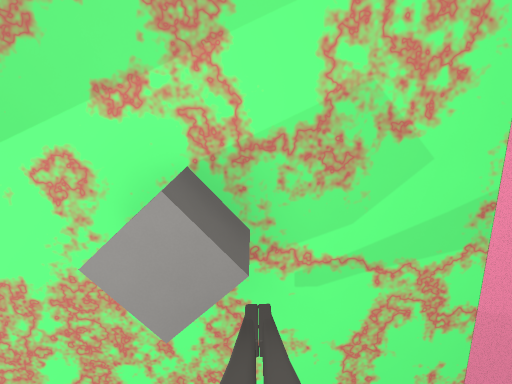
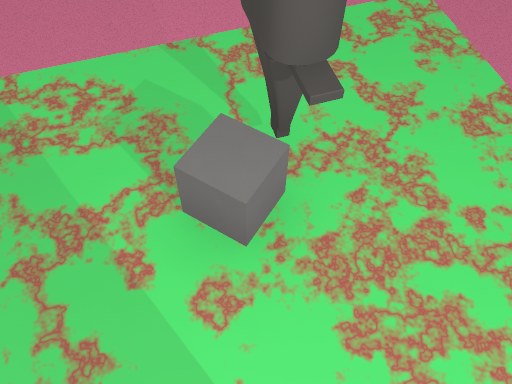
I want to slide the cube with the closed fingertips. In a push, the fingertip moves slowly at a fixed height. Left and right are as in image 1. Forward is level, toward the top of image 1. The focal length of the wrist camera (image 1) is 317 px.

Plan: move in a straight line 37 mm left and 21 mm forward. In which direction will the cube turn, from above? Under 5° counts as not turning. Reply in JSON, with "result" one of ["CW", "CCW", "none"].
{"result": "CW"}
